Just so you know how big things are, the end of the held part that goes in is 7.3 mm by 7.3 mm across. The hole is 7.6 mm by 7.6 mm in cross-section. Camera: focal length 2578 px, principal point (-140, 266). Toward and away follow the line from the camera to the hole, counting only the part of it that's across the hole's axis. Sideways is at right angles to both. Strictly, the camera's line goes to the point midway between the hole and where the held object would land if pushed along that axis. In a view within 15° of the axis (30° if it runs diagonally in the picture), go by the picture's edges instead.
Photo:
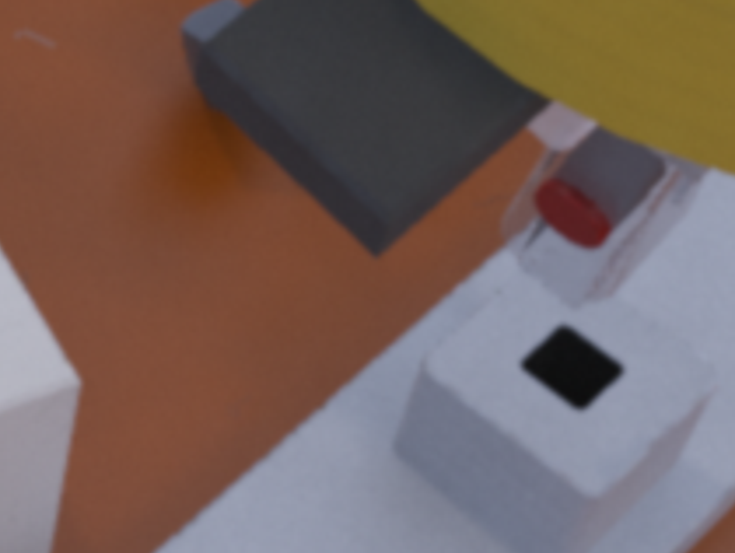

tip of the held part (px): (568, 262)
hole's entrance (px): (572, 366)
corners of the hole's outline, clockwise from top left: (518, 365), (564, 323), (625, 368), (580, 411)
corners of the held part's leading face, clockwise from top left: (562, 211), (624, 260), (575, 314), (513, 264)
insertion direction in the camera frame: [-0.03, 0.60, 0.80]
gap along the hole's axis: 17.8 mm
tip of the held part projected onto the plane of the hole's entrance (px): (523, 370)
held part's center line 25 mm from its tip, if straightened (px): (642, 86)

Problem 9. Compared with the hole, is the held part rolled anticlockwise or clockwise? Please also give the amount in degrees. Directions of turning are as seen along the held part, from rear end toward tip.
anticlockwise, 1.8 degrees

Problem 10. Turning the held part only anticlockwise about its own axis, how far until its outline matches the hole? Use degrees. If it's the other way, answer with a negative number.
-1.8

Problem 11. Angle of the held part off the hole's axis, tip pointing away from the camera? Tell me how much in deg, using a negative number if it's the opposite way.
16.6

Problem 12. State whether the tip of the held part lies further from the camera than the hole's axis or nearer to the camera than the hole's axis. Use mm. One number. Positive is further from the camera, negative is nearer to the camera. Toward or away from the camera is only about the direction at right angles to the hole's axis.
-2.8

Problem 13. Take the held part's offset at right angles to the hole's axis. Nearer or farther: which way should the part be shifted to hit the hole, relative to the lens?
Farther
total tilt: 16.8 degrees
